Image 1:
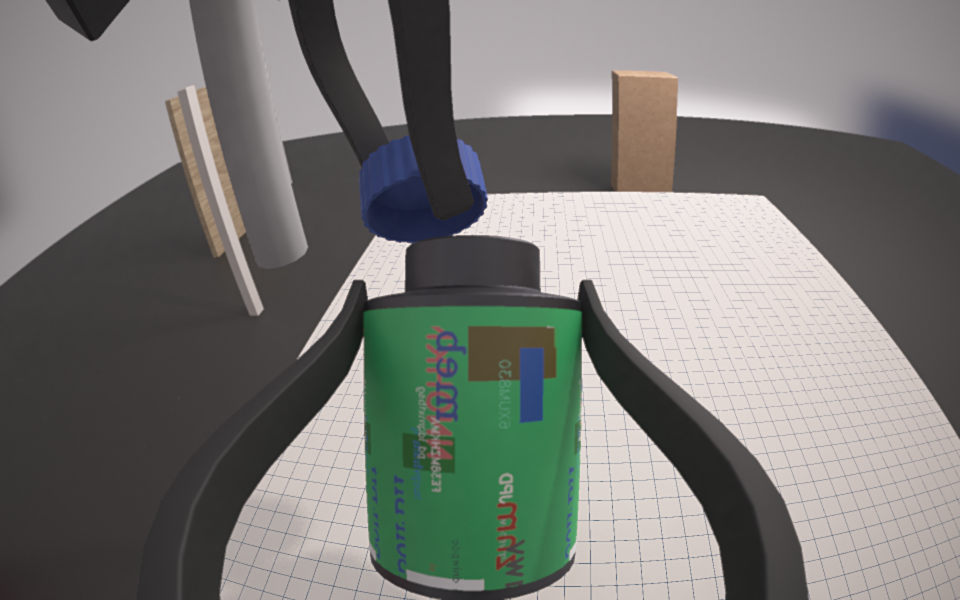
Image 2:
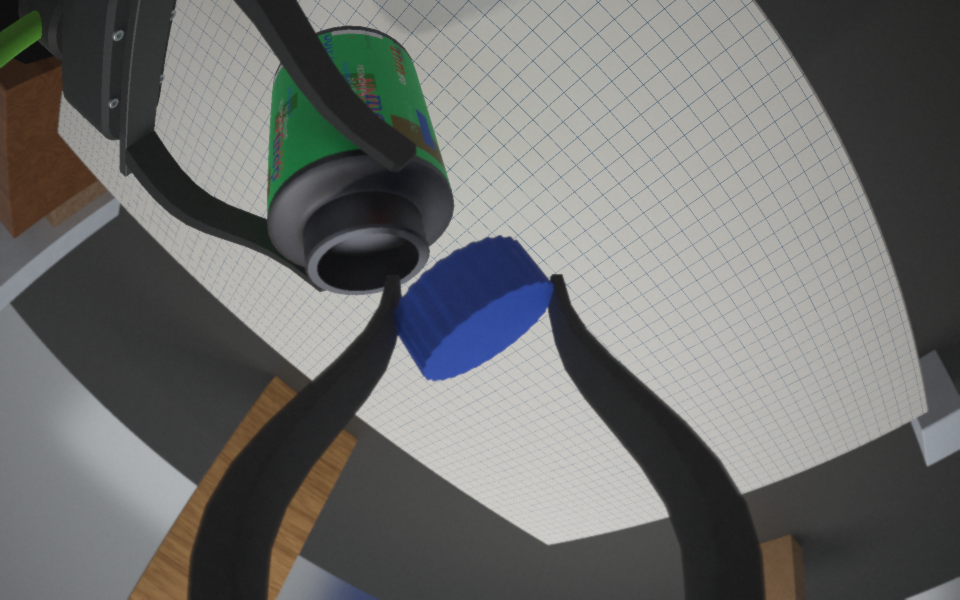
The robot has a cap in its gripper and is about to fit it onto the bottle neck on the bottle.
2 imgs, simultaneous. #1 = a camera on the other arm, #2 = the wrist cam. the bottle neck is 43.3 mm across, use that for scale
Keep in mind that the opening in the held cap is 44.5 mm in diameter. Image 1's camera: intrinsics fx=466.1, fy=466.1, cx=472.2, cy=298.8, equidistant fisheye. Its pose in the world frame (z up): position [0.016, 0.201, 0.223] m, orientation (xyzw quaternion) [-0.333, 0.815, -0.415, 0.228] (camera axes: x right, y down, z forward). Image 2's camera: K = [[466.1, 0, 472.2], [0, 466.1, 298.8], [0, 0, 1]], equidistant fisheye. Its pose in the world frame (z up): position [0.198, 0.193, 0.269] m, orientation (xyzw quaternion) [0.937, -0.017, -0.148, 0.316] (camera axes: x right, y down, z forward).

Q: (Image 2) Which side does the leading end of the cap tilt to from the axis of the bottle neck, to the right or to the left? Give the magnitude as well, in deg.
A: 18° left
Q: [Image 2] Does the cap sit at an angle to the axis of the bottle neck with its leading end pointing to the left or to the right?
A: left
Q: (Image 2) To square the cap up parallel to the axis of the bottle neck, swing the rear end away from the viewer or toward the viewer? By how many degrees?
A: 0°
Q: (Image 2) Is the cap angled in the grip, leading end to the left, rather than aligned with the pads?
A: yes
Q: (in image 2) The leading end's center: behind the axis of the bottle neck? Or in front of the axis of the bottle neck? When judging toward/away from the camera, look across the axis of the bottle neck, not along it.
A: in front
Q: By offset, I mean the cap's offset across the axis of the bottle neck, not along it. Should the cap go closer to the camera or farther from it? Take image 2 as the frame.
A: Farther
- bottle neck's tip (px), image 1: (472, 249)
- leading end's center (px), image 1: (425, 212)
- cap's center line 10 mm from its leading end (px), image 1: (422, 190)
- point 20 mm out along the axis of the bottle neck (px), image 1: (472, 190)
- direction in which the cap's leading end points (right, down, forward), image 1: [0.18, 0.92, -0.35]
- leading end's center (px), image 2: (459, 289)
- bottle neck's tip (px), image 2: (368, 264)
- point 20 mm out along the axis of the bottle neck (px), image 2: (377, 317)
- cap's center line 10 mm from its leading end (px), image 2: (476, 313)
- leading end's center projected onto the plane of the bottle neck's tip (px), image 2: (446, 242)
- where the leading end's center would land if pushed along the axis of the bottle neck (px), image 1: (424, 260)
